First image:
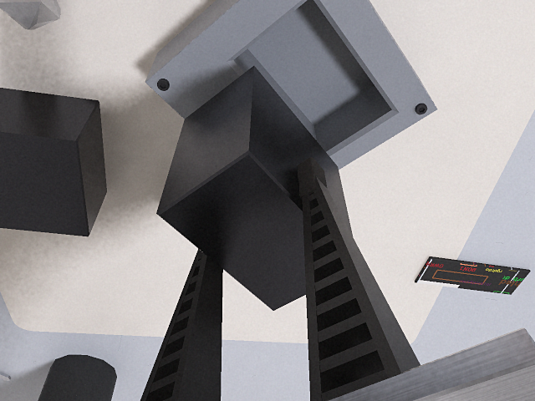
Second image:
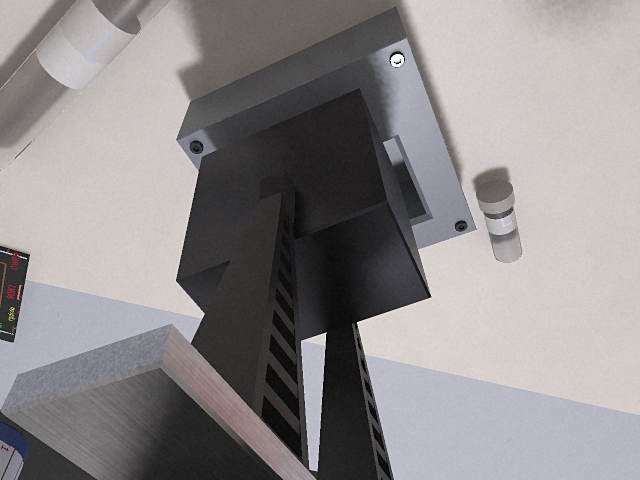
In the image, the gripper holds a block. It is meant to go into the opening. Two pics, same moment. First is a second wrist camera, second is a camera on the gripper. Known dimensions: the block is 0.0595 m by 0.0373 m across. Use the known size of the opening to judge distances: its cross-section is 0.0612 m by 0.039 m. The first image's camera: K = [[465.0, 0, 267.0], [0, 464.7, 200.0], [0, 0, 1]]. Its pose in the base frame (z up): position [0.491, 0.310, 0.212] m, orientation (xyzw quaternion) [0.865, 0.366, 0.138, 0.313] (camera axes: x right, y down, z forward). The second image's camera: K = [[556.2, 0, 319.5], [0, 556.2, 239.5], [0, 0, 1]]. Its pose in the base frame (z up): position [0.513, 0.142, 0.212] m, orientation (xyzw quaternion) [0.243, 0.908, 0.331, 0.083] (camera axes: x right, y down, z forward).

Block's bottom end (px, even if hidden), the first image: (264,142)
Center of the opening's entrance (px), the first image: (316,88)
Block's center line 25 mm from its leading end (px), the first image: (263,175)
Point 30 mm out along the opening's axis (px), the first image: (323,124)
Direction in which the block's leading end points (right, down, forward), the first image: [0.00, -0.61, 0.79]
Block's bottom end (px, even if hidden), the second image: (301,164)
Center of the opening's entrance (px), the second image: (339,207)
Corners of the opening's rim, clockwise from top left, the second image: (249,198), (394,140), (427,216), (293,263)
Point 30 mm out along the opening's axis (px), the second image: (342,256)
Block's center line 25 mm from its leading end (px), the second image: (303,206)
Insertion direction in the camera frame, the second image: [-0.01, -0.64, 0.77]
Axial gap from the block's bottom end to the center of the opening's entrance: 10 mm
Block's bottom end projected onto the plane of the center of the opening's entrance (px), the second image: (301,150)
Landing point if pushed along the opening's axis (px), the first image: (263,130)
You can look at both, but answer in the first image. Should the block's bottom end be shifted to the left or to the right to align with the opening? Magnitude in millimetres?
24 mm right
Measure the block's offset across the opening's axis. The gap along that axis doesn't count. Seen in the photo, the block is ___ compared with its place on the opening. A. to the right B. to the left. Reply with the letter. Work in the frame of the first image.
B
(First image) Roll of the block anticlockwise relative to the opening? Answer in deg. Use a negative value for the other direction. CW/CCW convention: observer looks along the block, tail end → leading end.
-1
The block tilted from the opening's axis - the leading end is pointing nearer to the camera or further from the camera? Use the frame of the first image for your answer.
Further
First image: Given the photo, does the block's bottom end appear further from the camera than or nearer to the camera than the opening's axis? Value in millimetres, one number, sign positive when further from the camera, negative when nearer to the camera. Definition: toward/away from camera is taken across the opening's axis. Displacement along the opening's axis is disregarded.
18
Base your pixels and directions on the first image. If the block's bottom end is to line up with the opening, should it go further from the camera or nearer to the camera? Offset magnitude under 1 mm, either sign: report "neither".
Nearer
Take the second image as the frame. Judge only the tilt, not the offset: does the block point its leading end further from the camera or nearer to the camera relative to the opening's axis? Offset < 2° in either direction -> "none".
none
